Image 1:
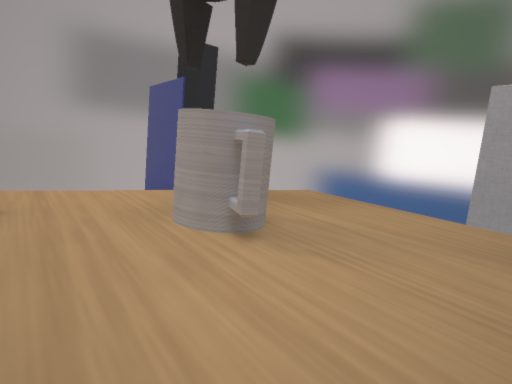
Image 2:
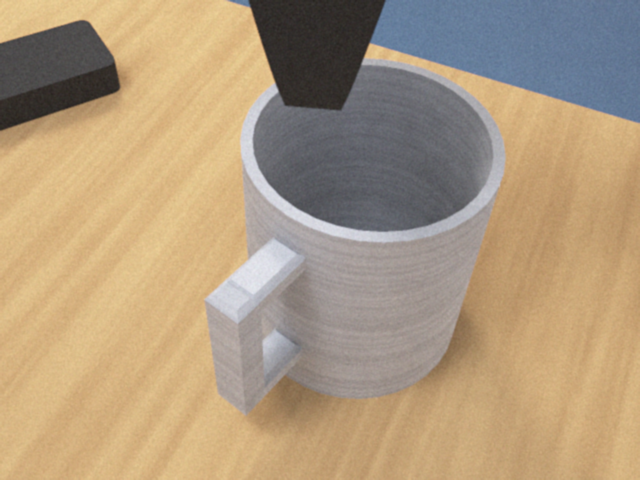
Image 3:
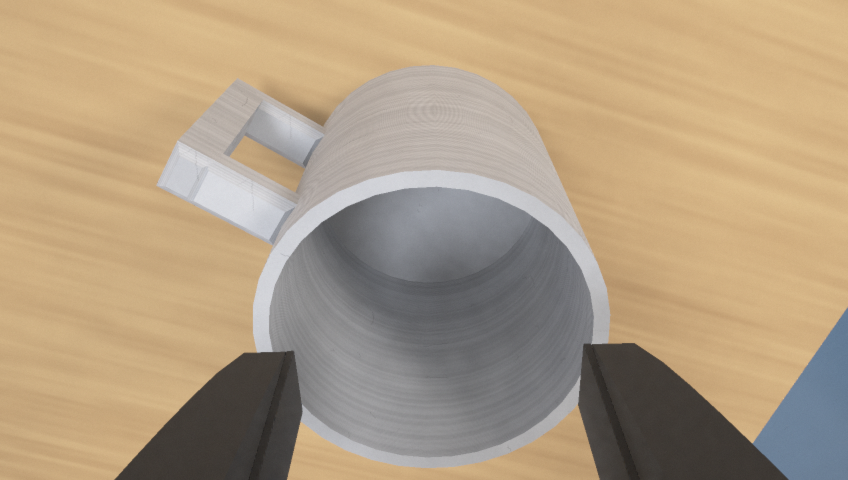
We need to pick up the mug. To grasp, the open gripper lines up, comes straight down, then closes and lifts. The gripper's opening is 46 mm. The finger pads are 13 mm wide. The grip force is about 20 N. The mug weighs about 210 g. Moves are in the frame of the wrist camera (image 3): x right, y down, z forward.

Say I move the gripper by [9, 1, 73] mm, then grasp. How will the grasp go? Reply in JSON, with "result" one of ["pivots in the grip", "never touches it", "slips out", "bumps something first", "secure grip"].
{"result": "bumps something first"}
